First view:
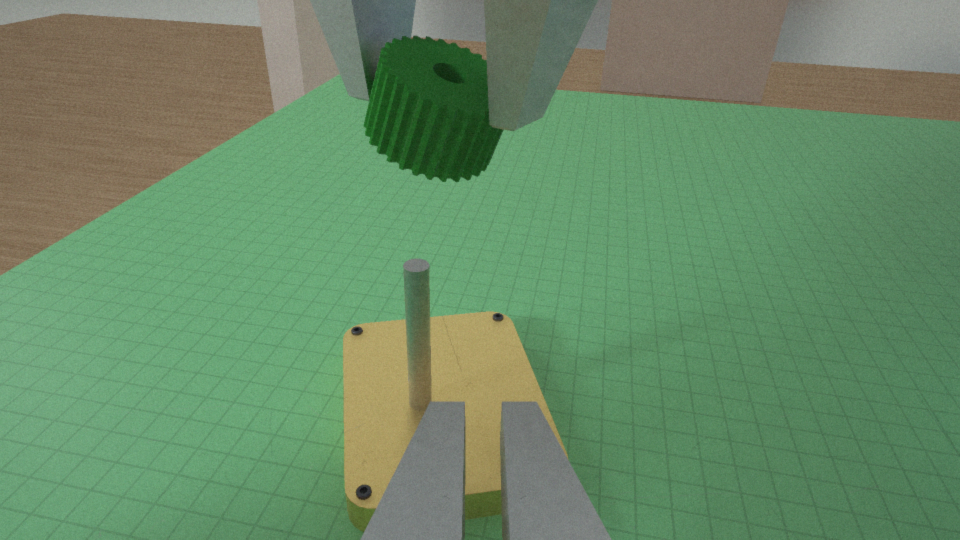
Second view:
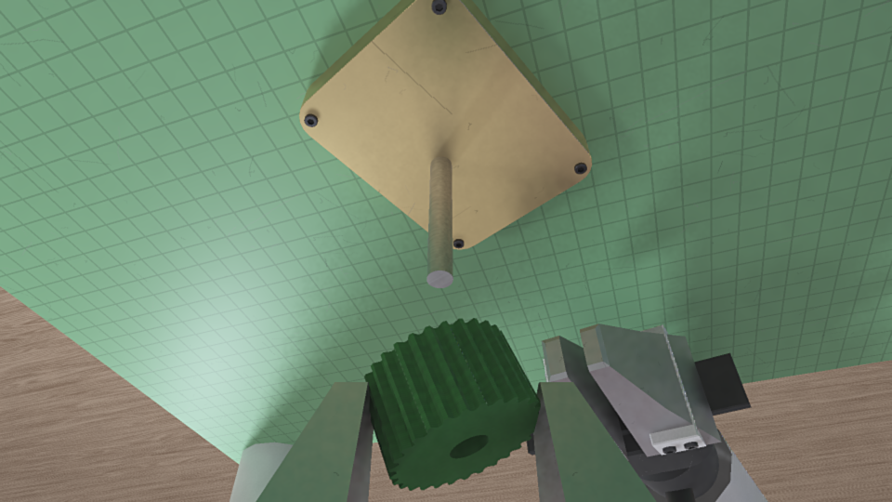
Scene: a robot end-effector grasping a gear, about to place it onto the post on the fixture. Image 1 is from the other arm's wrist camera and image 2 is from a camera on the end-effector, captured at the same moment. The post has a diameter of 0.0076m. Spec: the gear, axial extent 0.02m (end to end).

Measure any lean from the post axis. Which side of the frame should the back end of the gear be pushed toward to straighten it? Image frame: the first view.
Left

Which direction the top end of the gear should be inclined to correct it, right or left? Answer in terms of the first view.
It should be inclined to the left.

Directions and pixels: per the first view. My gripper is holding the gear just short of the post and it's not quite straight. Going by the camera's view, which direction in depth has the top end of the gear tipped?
Toward the camera

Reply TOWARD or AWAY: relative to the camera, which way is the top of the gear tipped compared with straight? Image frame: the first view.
TOWARD

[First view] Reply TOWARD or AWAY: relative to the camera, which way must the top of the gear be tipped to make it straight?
AWAY

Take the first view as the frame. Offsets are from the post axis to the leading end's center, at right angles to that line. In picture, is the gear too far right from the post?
Yes

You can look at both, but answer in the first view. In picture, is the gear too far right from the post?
Yes

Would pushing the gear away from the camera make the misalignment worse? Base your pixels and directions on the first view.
Yes

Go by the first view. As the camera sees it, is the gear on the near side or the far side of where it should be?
the far side

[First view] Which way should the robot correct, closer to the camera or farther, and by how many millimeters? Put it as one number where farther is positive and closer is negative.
-7.4 mm
